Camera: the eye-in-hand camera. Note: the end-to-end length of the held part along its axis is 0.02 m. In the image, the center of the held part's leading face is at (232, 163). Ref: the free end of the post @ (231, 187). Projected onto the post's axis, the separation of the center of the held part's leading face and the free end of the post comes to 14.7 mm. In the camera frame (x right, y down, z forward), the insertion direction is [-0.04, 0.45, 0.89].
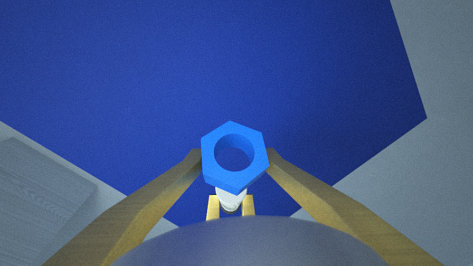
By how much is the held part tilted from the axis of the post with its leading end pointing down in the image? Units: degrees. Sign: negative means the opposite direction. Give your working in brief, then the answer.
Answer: Leading end at (232, 163)
20 mm back along its center line: (234, 151)
If it were straight, that would be at (232, 153)
The difference has a component of 1.4 px up in the image
At about 1.58 px/mm, that's 1.4 / 1.58 = 0.9 mm
Its rear end leans asin(0.9 / 20) = 3° that way, so its leading end points down in the image
Answer: 3

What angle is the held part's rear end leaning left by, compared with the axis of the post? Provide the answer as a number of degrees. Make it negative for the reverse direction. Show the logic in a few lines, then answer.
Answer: Leading end at (232, 163)
20 mm back along its center line: (234, 151)
If it were straight, that would be at (232, 153)
The difference has a component of 1.4 px right
At about 1.67 px/mm, that's 1.4 / 1.67 = 0.8 mm
Its rear end leans asin(0.8 / 20) = 2° that way, so its leading end points left
Answer: -2

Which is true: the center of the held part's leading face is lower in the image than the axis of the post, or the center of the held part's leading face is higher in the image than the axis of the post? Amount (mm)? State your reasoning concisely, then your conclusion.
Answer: Leading end at (232, 163), post at (231, 187)
Gap along the axis ≈ 14.7 mm
Pushed straight on, it lands at (232, 168)
Its miss has a component of 19.3 px up in the image
Scale that way ≈ 1.34 px/mm
Offset = 19.3 / 1.34 = 14.4 mm
Answer: higher, 14.4 mm

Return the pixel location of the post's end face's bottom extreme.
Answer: (231, 203)

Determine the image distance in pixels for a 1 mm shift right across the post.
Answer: 1.4

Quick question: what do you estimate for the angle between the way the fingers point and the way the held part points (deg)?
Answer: 47°

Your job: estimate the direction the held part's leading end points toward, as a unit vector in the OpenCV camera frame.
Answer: [-0.08, 0.49, 0.87]

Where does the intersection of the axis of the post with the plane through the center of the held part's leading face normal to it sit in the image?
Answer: (231, 184)

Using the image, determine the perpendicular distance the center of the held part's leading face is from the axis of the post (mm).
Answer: 14.4 mm
